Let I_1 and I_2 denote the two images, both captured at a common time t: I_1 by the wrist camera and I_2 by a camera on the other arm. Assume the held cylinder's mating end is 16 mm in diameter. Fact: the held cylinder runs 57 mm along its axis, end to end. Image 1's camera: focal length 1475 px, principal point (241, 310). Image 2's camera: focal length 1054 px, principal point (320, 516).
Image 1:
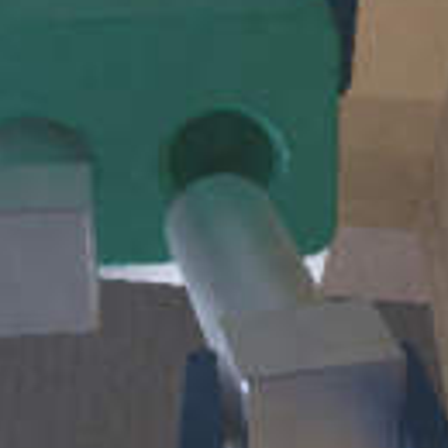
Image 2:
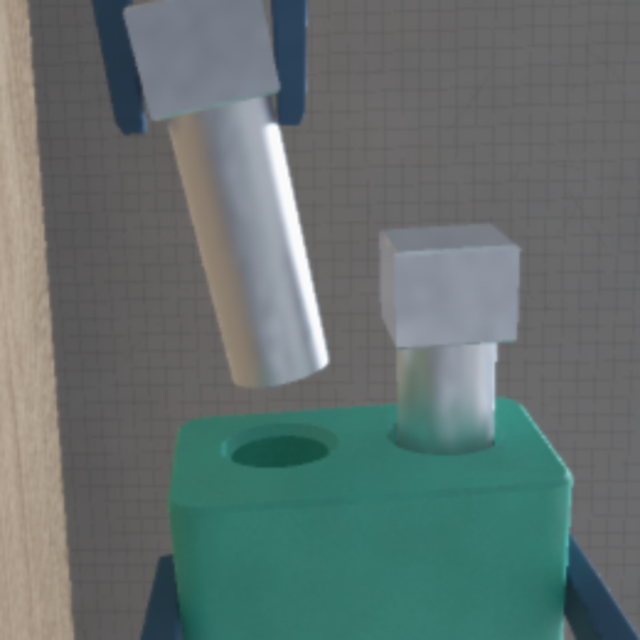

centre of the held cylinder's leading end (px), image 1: (220, 224)
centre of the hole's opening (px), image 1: (222, 165)
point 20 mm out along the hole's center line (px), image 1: (229, 223)
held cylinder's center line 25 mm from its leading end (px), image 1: (259, 305)
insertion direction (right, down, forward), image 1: [-0.06, -0.49, 0.87]
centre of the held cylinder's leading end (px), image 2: (280, 368)
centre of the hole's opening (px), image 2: (279, 444)
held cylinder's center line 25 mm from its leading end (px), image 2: (244, 218)
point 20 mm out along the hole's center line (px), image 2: (271, 327)
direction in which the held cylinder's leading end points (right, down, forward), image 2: [0.20, 0.88, 0.44]
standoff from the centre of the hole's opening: 11.8 mm
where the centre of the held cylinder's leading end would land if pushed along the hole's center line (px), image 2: (284, 435)
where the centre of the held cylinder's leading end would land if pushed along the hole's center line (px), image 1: (216, 190)
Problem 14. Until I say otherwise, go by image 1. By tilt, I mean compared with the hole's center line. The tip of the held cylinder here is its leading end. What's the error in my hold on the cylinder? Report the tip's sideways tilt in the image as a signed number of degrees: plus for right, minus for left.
-9°
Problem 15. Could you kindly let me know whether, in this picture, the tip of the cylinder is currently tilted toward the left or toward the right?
The tip is tilted toward the left.
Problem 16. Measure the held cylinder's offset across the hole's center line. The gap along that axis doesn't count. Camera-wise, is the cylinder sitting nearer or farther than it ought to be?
farther
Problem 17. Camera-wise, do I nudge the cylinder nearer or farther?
nearer
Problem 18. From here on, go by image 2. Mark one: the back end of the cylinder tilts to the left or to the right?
left
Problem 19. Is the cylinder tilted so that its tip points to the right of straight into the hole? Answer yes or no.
yes
